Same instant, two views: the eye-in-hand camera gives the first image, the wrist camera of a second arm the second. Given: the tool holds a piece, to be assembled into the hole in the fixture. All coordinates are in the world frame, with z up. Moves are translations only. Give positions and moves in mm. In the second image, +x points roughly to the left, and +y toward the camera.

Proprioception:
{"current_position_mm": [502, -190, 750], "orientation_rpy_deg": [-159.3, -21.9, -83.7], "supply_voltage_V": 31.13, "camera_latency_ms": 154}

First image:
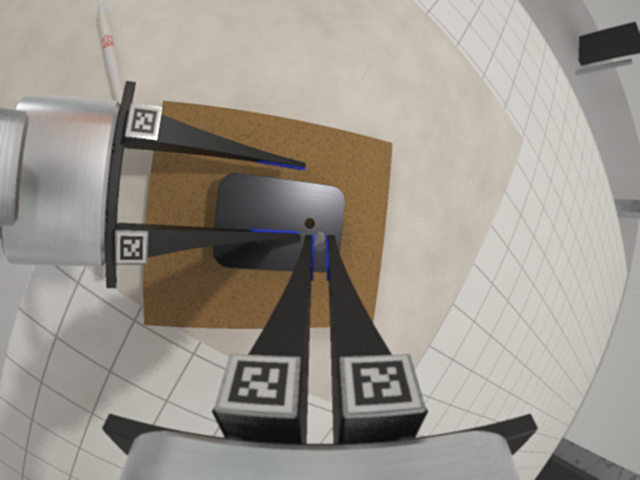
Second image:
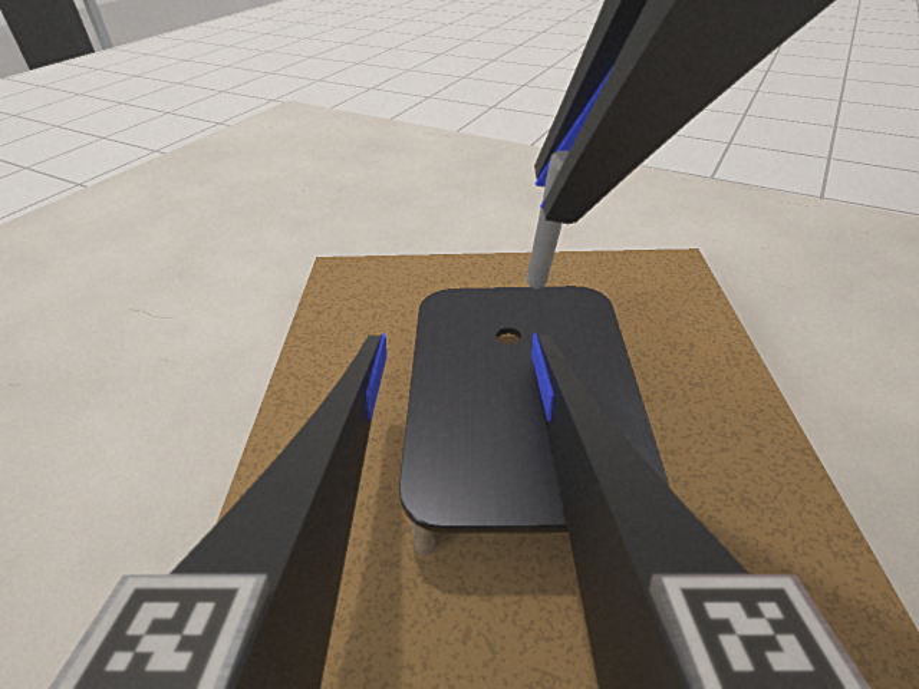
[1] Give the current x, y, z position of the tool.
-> [502, -190, 750]
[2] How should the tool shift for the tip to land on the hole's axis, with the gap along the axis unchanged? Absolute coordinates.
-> [510, -190, 750]
